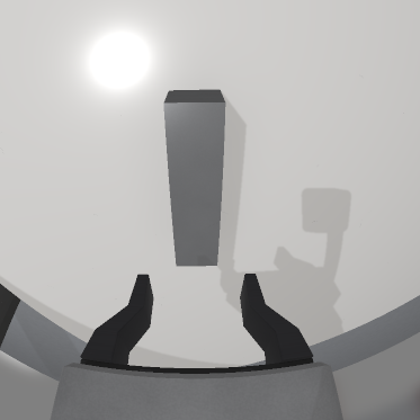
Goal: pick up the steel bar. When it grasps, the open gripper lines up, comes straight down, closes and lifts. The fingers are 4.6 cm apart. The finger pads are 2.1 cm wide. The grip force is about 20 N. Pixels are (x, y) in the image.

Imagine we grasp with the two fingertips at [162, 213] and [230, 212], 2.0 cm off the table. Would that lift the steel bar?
Yes
